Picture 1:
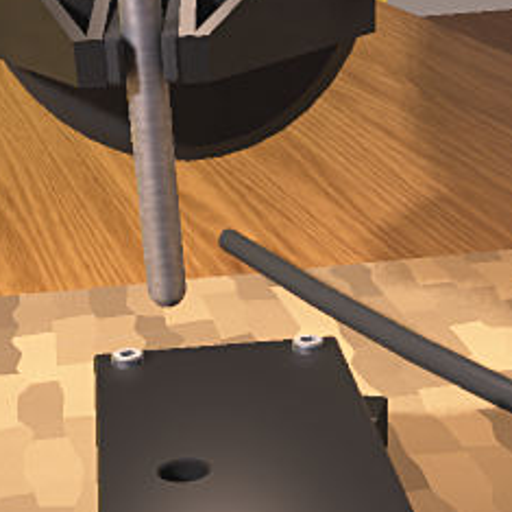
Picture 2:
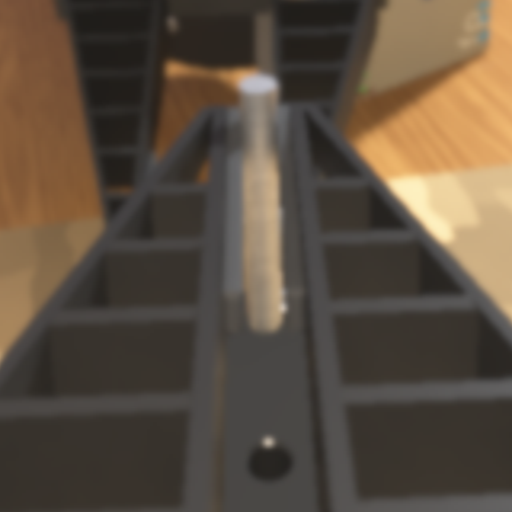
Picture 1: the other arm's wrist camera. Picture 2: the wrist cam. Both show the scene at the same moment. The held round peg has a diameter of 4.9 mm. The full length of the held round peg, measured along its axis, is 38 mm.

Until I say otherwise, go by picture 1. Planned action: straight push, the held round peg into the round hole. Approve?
Yes. It's lined up and straight, so push it straight in.
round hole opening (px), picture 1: (183, 470)
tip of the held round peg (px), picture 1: (168, 306)
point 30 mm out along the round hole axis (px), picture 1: (164, 252)
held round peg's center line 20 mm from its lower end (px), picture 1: (153, 144)
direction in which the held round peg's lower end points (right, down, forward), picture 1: [0.03, 0.85, 0.52]
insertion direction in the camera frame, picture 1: [0.02, 0.85, 0.53]
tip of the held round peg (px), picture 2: (264, 329)
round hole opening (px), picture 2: (269, 460)
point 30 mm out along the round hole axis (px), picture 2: (262, 285)
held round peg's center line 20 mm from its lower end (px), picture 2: (261, 205)
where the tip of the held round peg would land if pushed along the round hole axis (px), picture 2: (269, 461)
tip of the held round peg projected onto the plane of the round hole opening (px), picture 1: (182, 469)
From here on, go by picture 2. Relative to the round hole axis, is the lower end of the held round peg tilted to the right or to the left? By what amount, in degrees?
0°
